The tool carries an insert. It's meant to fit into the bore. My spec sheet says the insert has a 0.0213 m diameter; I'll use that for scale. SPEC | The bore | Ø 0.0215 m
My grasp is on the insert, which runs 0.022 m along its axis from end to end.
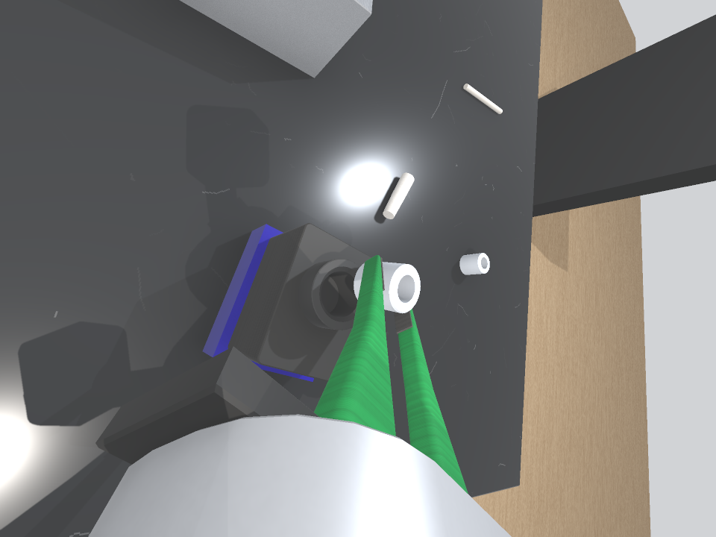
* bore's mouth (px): [343, 294]
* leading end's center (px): [370, 283]
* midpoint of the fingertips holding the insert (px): [387, 278]
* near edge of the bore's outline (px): [323, 295]
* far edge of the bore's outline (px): [361, 292]
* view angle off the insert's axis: 46 degrees
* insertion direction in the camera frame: [-0.60, 0.08, 0.80]
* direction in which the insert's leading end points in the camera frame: [-0.69, -0.08, 0.72]
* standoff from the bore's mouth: 3.8 mm
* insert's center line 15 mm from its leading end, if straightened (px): [391, 281]
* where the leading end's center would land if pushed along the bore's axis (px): [365, 283]
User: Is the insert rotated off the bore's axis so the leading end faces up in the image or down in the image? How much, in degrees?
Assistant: 9 degrees up
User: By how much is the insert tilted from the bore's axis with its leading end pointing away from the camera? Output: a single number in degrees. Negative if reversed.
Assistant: -7
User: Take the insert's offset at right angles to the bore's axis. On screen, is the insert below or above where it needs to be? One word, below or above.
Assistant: above
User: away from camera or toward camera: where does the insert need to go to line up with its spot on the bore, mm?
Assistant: toward camera, 13.0 mm
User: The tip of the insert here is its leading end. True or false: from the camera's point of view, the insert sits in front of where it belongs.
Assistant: False
